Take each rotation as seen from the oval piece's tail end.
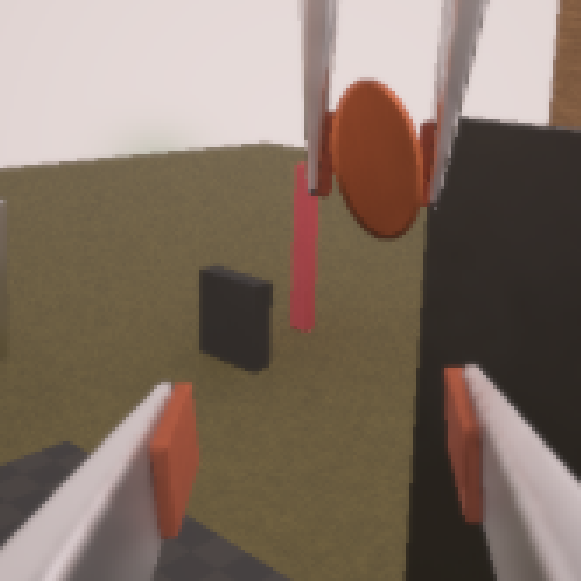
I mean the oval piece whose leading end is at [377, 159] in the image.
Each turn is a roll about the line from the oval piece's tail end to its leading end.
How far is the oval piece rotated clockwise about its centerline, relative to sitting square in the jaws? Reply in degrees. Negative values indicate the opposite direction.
16
